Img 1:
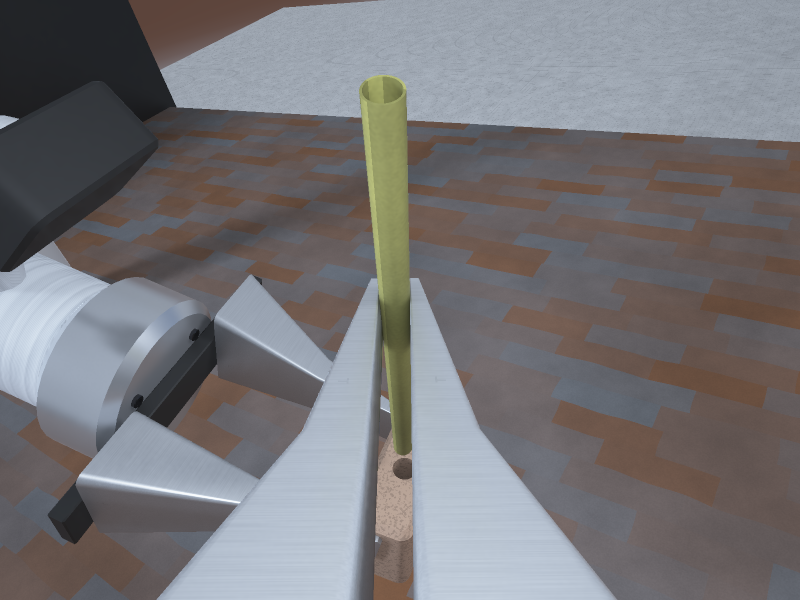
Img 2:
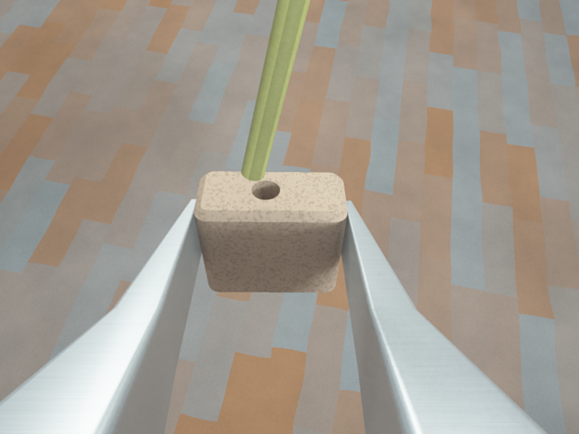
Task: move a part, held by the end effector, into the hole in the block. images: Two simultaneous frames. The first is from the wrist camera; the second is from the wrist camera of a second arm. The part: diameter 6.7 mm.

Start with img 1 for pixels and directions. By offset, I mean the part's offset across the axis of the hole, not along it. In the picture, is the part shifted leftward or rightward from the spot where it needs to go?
It's shifted leftward.
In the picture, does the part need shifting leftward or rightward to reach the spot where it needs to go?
It needs shifting rightward.
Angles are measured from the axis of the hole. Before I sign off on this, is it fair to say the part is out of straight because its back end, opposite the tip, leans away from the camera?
No
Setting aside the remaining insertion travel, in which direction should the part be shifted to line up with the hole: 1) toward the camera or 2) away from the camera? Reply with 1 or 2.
1
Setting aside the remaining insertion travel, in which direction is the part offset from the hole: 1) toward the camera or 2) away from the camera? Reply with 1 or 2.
2
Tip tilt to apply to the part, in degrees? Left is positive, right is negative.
+2°
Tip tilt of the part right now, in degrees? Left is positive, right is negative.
-2°
